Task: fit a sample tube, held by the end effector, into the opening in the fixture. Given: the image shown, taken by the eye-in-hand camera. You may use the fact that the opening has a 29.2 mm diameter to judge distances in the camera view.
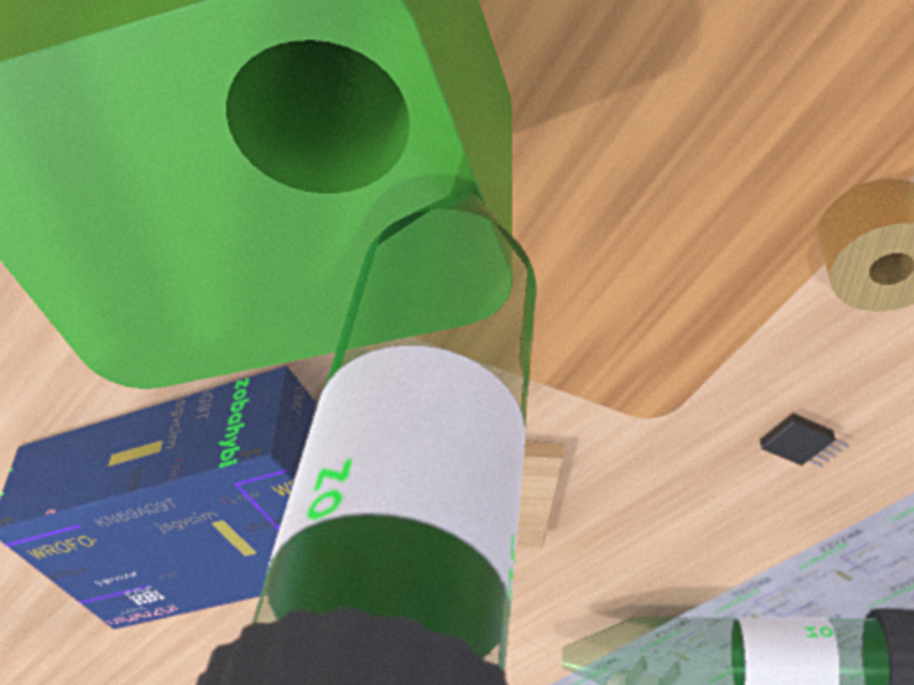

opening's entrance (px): [318, 121]
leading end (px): [463, 208]
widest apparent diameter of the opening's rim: 186 px
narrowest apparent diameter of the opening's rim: 150 px
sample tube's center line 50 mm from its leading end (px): [427, 393]
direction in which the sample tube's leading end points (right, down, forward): [0.11, -0.61, 0.79]
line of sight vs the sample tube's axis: 30°
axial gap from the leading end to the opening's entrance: 1.7 mm
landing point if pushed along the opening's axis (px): [463, 201]
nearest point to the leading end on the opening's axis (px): [316, 127]
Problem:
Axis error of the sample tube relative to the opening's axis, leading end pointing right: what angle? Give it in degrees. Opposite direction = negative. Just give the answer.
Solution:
5
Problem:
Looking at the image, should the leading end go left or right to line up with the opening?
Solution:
left
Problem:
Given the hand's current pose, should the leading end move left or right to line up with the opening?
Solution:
left
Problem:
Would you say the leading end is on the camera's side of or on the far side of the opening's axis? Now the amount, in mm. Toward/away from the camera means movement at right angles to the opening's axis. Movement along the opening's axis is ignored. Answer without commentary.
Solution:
far side, 12.7 mm
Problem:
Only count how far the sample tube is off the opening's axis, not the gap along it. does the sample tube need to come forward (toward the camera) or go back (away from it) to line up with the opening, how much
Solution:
forward, 12.7 mm
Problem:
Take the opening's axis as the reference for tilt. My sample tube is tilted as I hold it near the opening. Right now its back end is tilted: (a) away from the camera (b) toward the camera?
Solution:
b
